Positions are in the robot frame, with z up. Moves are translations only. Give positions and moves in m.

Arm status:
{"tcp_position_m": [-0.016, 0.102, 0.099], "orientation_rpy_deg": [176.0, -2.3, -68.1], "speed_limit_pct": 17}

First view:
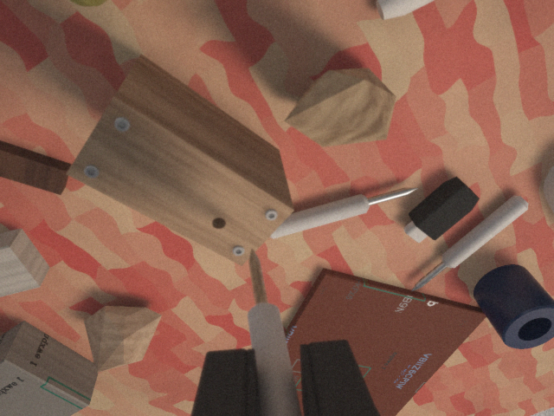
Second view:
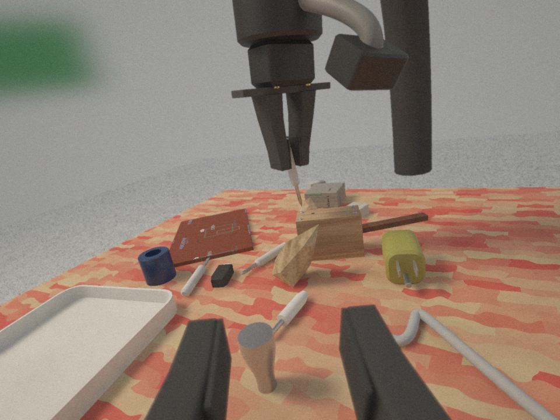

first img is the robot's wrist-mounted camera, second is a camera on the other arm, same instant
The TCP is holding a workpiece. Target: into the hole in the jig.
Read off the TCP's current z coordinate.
0.099 m
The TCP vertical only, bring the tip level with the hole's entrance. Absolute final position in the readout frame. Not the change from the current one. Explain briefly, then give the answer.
Now at [-0.016, 0.102, 0.099]
Move by [0.000, 0.000, -0.010]
x: -0.016 + 0.000 = -0.016
y: 0.102 + 0.000 = 0.102
z: 0.099 - 0.010 = 0.089
=> [-0.016, 0.102, 0.089]
